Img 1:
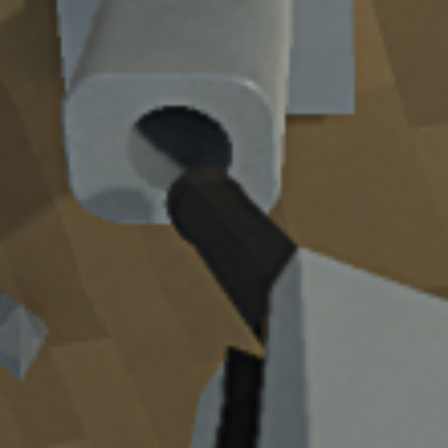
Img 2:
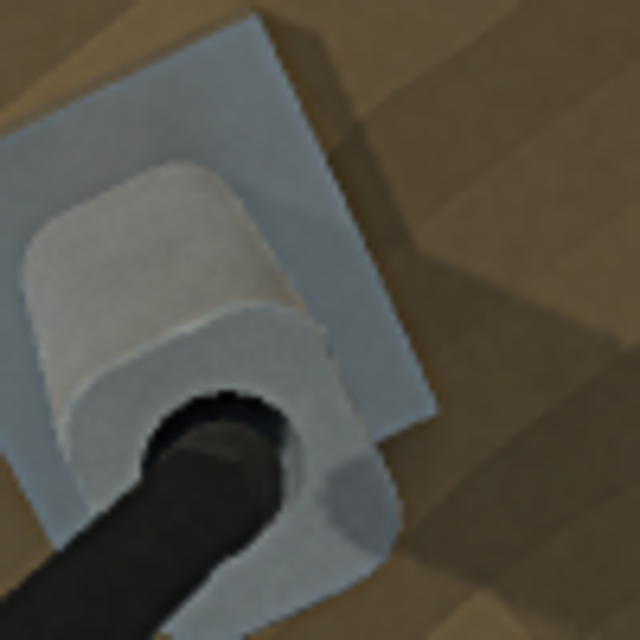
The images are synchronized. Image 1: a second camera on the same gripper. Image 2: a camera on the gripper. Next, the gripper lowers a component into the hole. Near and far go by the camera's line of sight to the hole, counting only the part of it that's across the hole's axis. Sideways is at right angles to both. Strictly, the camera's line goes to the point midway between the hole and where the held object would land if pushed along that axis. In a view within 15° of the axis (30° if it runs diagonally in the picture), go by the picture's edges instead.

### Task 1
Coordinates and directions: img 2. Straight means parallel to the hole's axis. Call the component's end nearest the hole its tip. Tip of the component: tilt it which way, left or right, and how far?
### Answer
22.5° to the left
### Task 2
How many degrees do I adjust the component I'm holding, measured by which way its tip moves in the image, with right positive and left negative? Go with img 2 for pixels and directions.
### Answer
-22.5°
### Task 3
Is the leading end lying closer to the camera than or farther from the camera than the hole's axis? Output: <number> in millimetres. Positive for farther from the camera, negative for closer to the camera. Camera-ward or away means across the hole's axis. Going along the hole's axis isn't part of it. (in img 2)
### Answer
-4.7
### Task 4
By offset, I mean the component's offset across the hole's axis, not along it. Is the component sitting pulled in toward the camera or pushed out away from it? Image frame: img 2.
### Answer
Pulled in toward the camera, 4.7 mm.
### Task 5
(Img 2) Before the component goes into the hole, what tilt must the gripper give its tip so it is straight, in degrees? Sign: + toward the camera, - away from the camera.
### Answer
+13.5°
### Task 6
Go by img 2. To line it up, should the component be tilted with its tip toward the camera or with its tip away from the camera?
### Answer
Tilt it 13.5° with its tip toward the camera.
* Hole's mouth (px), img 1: [179, 150]
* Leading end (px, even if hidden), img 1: [203, 201]
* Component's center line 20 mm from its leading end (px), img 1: [226, 230]
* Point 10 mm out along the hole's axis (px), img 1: [171, 185]
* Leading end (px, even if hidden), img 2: [230, 476]
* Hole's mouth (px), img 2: [223, 470]
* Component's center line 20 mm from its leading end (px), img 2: [157, 546]
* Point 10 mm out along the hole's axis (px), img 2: [239, 510]
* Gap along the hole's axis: 13.1 mm
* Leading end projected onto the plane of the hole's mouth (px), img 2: [210, 426]
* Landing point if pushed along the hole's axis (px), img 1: [211, 155]
